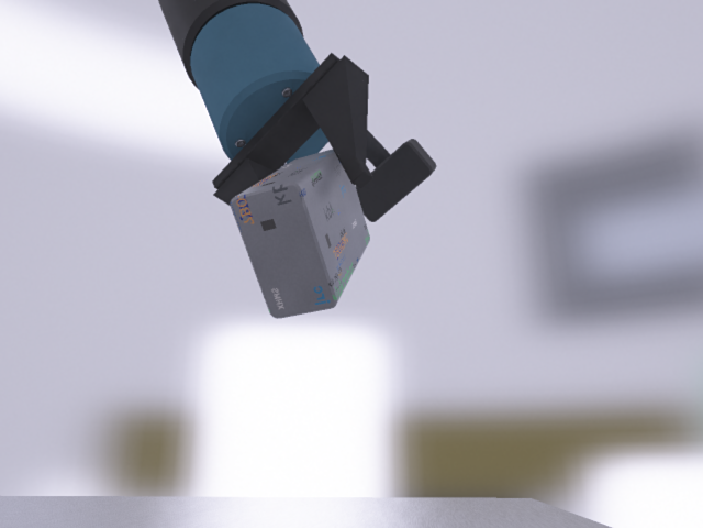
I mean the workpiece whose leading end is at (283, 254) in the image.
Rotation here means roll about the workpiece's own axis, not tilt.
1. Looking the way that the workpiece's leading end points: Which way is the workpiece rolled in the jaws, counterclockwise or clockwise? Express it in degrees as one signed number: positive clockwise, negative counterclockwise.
-27

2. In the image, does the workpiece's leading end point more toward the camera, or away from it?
Toward

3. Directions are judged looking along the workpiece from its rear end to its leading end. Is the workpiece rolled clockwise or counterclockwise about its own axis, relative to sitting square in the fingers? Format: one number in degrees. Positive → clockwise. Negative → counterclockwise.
-27
